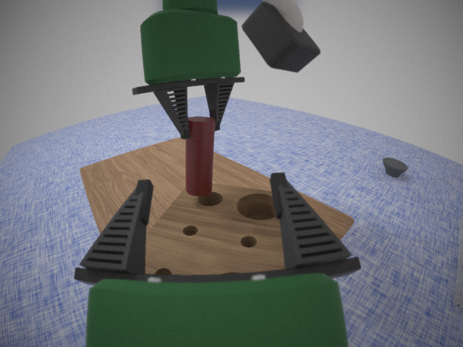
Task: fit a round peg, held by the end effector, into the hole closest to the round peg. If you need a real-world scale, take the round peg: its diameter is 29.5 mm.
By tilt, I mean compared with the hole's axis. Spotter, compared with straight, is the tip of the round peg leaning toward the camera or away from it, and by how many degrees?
Toward the camera, 3°
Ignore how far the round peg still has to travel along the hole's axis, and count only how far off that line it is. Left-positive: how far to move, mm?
-12.0 mm
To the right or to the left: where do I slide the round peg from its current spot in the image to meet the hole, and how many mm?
To the right, 12.0 mm
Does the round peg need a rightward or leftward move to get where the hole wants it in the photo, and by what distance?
Rightward, 12.0 mm
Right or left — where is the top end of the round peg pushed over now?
It is pushed over to the right.
